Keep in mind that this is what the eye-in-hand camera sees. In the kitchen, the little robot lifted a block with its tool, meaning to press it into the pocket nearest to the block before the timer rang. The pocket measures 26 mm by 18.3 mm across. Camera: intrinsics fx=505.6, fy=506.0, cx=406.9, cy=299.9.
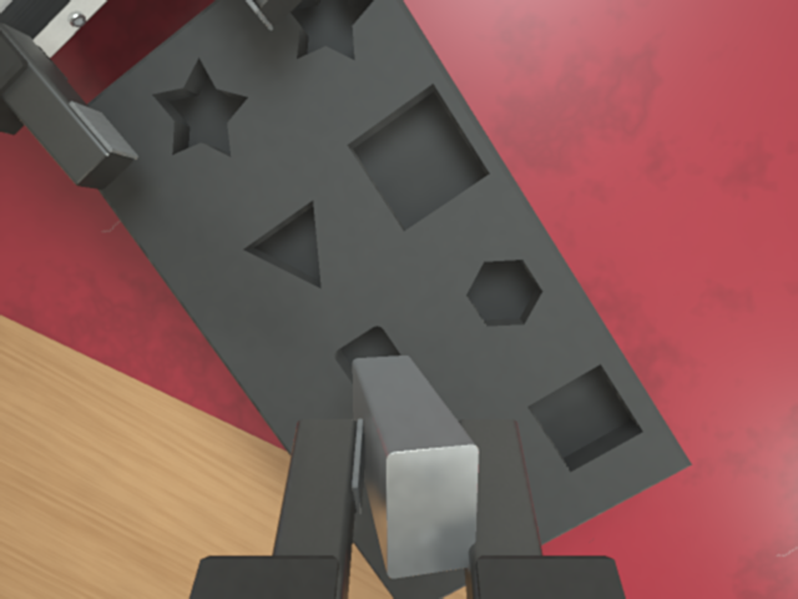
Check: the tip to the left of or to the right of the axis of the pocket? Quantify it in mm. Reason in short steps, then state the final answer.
Tip at (382, 398), pocket at (378, 372)
Gap along the axis ≈ 19.2 mm
Pushed straight in, it lands at (389, 376)
Its miss has a component of 11.5 px to the right
Scale that way ≈ 3.17 px/mm
Offset = 11.5 / 3.17 = 3.6 mm
Final answer: right, 3.6 mm

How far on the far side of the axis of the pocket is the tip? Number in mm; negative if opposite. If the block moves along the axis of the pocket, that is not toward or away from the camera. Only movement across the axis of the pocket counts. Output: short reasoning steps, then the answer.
Tip at (382, 398), pocket at (378, 372)
Gap along the axis ≈ 19.2 mm
Pushed straight in, it lands at (389, 376)
Its miss has a component of 0.1 px further from the camera
Scale that way ≈ 3.04 px/mm
Offset = 0.1 / 3.04 = 0.0 mm
Final answer: 0.0

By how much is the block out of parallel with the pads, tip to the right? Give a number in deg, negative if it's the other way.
-12

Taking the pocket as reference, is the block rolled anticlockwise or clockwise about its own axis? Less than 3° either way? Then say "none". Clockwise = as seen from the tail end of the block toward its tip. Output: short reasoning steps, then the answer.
Across its tip, its midline runs from (352, 400) to (410, 396)
Matched to the pocket, that would run from (358, 415) to (405, 381)
So it's rolled about 34° clockwise
Final answer: clockwise

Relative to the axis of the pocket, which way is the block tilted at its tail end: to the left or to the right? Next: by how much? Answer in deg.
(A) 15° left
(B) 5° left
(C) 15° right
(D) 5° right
C

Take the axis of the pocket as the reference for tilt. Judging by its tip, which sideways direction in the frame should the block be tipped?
Right
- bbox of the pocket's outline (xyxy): [331, 322, 425, 420]
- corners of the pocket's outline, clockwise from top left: (331, 353), (379, 322), (425, 390), (377, 420)
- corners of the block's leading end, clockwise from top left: (352, 358), (410, 355), (410, 435), (353, 440)
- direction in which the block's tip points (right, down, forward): [-0.21, -0.18, 0.96]
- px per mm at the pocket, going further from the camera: 3.0
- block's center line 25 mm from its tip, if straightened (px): (369, 437)
